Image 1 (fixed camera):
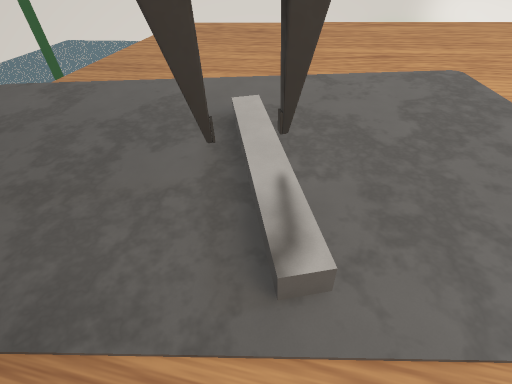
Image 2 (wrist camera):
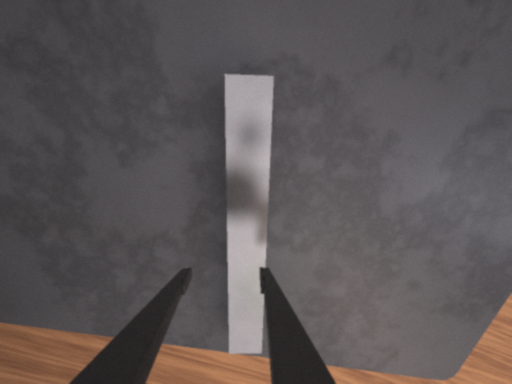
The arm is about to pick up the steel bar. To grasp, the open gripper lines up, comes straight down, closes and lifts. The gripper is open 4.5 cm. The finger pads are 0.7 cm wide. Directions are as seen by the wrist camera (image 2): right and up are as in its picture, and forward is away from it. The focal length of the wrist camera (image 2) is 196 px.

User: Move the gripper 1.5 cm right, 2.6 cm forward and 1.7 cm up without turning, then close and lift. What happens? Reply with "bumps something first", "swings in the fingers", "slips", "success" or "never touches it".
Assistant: success

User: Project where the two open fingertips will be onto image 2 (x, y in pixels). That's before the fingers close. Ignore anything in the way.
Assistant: (221, 237) and (277, 237)

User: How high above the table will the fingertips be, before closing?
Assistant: 1.0 cm

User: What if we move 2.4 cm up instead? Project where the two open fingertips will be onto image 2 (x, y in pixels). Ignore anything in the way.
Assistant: (192, 235) and (259, 235)

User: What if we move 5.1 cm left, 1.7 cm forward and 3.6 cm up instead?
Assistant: (131, 214) and (191, 214)
